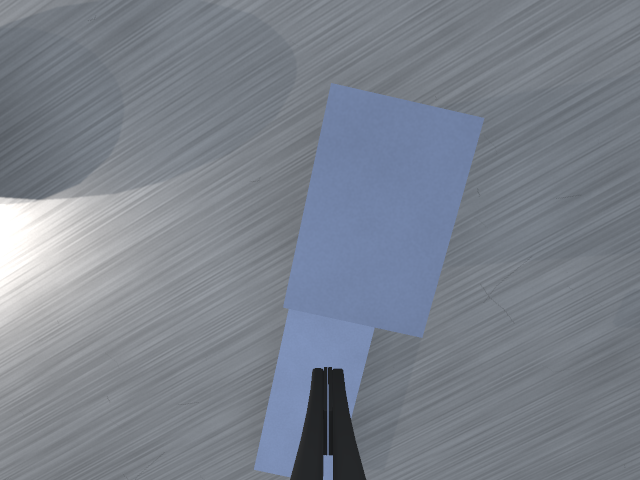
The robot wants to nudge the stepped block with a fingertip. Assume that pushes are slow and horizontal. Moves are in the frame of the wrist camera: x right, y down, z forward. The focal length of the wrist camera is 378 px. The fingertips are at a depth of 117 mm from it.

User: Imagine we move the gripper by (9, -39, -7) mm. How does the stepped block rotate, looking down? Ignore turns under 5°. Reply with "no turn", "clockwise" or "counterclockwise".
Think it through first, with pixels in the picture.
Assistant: The push goes from (327, 387) to (360, 261).
In the picture, it goes mostly up.
The center of mass is at (352, 251). Projected to the push's height, it's at (357, 266).
The push's line passes through the center of mass.
Pushing up, through the center of mass, slides it with almost no turn.
Answer: no turn
